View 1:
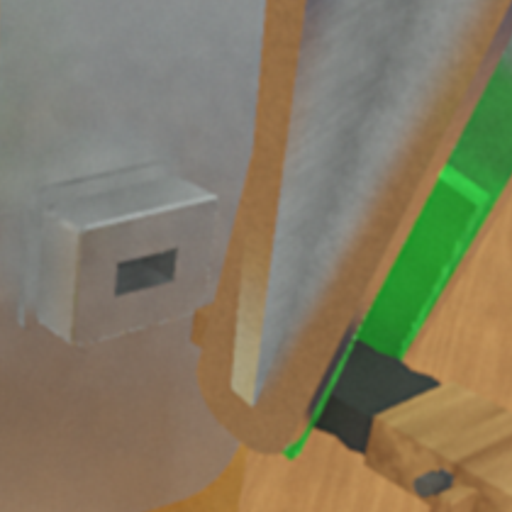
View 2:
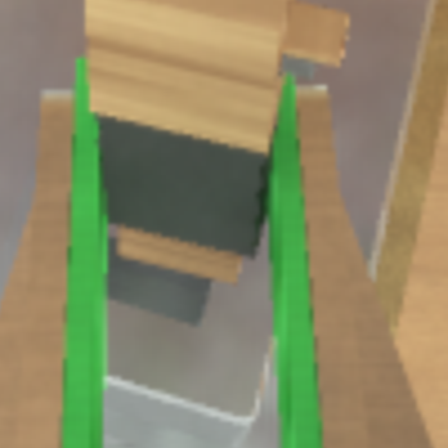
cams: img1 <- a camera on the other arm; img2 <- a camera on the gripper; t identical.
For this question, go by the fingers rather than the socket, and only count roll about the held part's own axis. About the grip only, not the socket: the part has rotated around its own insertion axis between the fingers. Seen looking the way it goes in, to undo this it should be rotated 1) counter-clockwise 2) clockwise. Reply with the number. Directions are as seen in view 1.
1
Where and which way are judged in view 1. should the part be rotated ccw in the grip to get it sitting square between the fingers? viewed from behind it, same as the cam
yes
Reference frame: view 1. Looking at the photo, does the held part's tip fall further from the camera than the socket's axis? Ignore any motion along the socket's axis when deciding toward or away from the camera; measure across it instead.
no
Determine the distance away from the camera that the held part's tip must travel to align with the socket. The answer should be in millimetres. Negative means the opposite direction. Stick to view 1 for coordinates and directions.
2.2
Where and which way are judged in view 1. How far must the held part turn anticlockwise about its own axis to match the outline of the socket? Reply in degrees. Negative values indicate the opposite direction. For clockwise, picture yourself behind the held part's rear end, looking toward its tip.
-2
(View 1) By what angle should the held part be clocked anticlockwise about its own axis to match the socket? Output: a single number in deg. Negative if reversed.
-2
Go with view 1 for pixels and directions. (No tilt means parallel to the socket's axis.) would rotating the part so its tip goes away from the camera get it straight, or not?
yes
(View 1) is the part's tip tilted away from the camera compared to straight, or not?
no
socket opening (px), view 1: [146, 272]
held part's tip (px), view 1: [219, 314]
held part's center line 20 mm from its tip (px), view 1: [356, 392]
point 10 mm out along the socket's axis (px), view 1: [197, 303]
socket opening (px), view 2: [151, 280]
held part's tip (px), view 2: [184, 243]
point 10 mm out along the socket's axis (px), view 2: [161, 241]
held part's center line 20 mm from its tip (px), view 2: [188, 131]
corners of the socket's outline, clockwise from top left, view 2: [104, 234], [216, 268], [200, 327], [87, 292]
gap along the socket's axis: 15.7 mm
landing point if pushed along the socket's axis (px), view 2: [166, 304]
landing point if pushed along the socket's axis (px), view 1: [136, 264]
